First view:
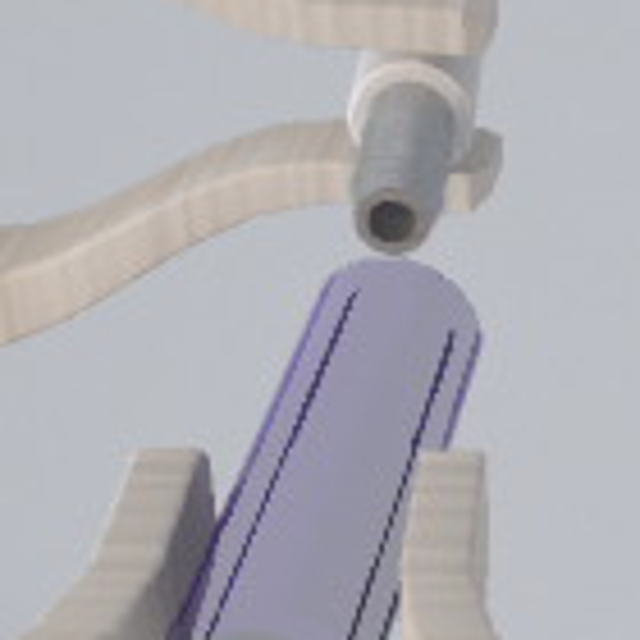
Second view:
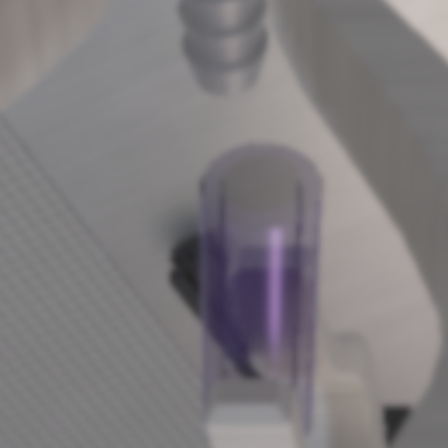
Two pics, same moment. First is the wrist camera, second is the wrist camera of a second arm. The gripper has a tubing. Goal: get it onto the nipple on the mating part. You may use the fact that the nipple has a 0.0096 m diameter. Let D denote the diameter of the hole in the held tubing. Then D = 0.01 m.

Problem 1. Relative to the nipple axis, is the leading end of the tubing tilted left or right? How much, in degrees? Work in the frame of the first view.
right, 7°
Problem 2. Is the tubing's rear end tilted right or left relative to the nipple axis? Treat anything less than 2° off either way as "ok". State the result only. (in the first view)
left
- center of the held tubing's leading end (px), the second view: [261, 183]
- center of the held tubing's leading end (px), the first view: [398, 328]
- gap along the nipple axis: 23.1 mm
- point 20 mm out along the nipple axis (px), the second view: [236, 184]
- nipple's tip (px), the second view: [227, 71]
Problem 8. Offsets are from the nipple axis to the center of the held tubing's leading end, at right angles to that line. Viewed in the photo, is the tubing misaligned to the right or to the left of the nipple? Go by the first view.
Right
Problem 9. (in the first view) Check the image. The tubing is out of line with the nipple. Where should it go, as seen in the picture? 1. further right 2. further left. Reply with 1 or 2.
2
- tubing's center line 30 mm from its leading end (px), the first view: [314, 548]
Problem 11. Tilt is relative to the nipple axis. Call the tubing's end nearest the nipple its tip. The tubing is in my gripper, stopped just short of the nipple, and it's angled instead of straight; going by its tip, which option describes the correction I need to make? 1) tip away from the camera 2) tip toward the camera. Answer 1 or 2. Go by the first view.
1
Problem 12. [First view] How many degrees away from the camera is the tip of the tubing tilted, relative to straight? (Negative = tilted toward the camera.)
-3°
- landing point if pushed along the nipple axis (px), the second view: [253, 54]
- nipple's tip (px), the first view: [392, 222]
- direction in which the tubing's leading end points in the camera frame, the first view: [0.12, -0.63, 0.77]
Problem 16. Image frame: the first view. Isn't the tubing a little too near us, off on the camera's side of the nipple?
Yes
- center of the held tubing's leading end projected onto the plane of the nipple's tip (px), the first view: [419, 199]
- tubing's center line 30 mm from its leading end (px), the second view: [259, 346]
